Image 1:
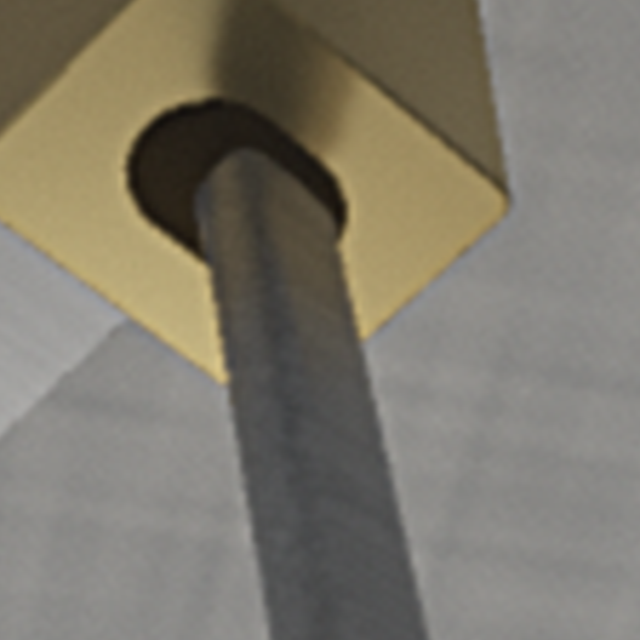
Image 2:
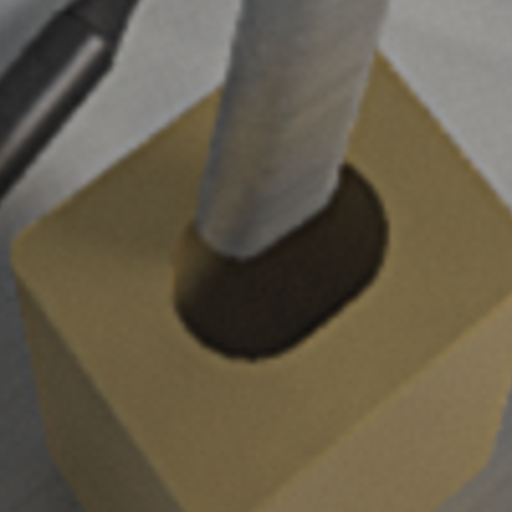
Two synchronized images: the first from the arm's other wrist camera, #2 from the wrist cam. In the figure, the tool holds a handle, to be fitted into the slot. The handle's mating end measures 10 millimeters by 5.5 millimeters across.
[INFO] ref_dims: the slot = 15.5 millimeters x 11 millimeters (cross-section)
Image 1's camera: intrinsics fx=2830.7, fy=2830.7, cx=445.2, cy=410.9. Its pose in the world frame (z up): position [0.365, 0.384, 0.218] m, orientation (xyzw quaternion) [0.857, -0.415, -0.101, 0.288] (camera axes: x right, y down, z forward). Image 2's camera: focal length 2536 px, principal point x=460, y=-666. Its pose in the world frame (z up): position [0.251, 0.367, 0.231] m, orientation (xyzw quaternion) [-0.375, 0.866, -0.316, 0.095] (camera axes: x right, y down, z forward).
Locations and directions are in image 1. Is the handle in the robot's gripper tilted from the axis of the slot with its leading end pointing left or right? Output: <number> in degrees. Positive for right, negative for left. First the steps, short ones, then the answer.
Leading end at x=259, y=181
30 mm back along its center line: x=321, y=493
If it were straight, that would be at x=266, y=460
The difference has a component of 54.6 px right
At about 18.03 px/mm, that's 54.6 / 18.03 = 3.0 mm
Its back end leans asin(3.0 / 30) = 6° that way, so its leading end points left
=> -6
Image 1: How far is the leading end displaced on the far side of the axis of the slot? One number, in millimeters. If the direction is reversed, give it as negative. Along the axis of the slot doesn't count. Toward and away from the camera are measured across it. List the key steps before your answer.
Image 1: leading end at x=259, y=181, slot at x=237, y=194
Image 2: leading end at x=258, y=221, slot at x=279, y=254
Let g be the gap along the axis, d the offset away from image 1's camera, and s the offset to the right in image 1
s ≈ 1.5 mm
In image 1 it looks -0.8 mm out along the axis: 0.51 g + 0.86 d - 0.01 s = -0.8
In image 2 it looks -1.5 mm across the axis (right is positive): 0.99 d + 0.12 s = -1.5
Solving: g = 1.3 mm, d = -1.7 mm
=> -1.7
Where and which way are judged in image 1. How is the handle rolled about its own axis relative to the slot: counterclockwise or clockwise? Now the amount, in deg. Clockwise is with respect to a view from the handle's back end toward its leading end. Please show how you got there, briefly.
Across its leading end, its midline runs from x=241, y=198 to x=277, y=165
Matched to the slot, that would run from x=242, y=198 to x=277, y=165
So it's rolled about 1° clockwise
=> 1° clockwise
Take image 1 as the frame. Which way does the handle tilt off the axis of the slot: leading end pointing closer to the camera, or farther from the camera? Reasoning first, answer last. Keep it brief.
If it were straight, the handle would be seen about 31° from end-on
It's seen about 36° from end-on
Its back end leans 36 - 31 = 5° farther from the camera, so its leading end points closer to the camera
=> closer
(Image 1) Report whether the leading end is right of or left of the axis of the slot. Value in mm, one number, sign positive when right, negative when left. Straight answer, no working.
+1.5
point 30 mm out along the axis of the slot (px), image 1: x=240, y=470
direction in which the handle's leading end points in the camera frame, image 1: [-0.16, -0.64, 0.75]
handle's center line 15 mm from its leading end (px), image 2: x=285, y=118
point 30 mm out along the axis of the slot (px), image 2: x=288, y=79
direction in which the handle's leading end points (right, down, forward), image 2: [-0.17, 0.68, 0.71]
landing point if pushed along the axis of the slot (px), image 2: x=258, y=228
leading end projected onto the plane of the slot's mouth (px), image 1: x=259, y=170
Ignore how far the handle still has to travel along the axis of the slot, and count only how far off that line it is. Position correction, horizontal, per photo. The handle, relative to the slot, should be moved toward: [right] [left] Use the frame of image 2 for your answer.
Right
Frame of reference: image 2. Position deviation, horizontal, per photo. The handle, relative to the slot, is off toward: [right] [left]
Left
